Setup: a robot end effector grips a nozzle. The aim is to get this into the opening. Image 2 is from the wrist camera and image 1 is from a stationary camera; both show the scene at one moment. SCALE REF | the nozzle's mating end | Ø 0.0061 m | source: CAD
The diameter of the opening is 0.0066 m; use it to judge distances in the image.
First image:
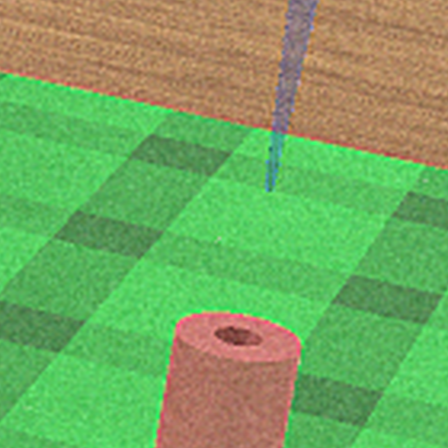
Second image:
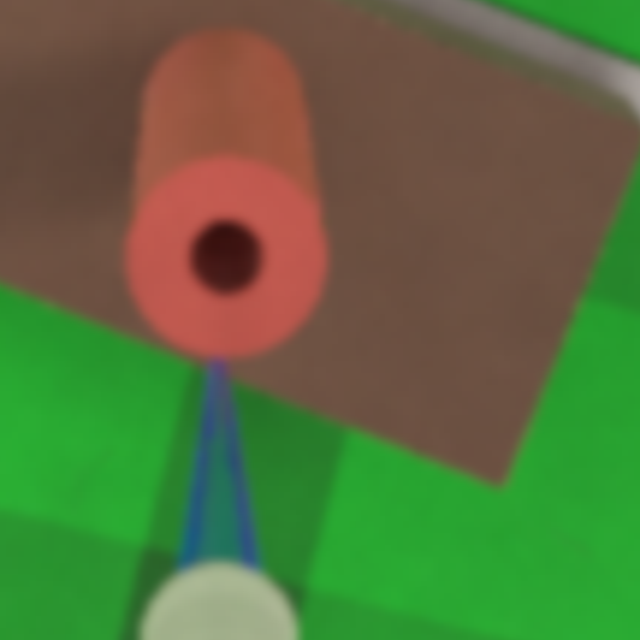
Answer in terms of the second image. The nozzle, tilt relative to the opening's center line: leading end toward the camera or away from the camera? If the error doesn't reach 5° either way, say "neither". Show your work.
Leading end at [218, 365]
50 mm back along its center line: [219, 628]
If it were straight, that would be at [219, 628]
The difference has a component of 0.0 px toward the camera
At about 16.77 px/mm, that's 0.0 / 16.77 = 0.0 mm
Its tail end leans asin(0.0 / 50) = 0° that way
=> neither

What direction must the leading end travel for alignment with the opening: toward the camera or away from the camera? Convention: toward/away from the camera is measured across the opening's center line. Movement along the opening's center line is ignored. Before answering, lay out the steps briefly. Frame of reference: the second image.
The second image: leading end at [218, 365], opening at [226, 257]
The first image: leading end at [268, 189], opening at [238, 336]
Let g be the gap along the axis, d the offset away from the second image's camera, and s the offset to the right in the second image
s ≈ -0.7 mm
In the second image it looks 8.1 mm out along the axis: 0.27 g + 0.96 d + 0.01 s = 8.1
In the first image it looks 19.8 mm out along the axis: 0.93 g + 0.36 d - 0.03 s = 19.8
Solving: g = 20.2 mm, d = 2.8 mm
=> Toward
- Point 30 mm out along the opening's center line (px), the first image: [276, 125]
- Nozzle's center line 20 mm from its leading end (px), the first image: [295, 45]
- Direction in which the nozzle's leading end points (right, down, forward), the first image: [-0.10, 0.89, 0.44]
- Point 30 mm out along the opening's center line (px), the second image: [228, 368]
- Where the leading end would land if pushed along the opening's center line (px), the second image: [218, 291]
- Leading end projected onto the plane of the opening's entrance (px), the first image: [243, 329]
